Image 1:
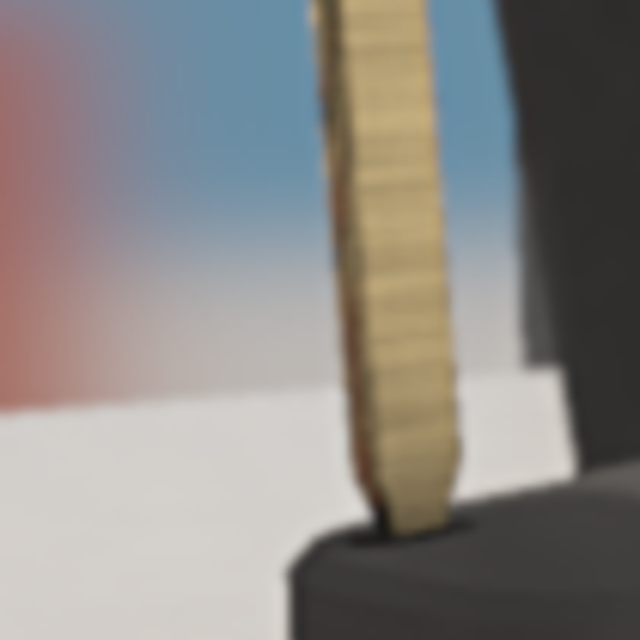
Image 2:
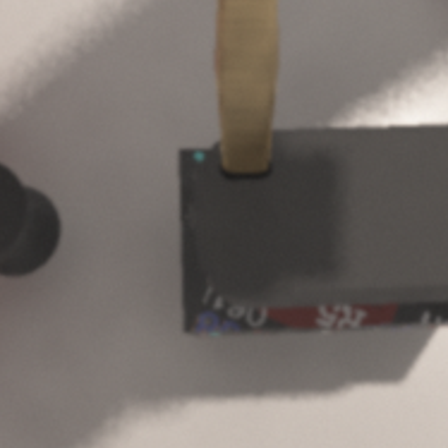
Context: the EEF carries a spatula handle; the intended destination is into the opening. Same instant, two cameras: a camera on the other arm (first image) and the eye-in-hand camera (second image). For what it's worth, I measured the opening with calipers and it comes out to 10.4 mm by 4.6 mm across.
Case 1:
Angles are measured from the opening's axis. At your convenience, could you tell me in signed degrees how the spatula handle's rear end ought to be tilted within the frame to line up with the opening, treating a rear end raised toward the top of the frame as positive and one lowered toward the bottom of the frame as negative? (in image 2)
-3°
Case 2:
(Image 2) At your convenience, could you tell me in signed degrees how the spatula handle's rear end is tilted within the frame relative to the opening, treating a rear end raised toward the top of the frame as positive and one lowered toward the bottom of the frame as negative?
+3°
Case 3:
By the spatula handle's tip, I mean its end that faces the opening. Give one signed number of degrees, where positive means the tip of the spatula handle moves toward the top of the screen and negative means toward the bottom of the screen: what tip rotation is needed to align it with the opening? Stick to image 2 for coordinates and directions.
3
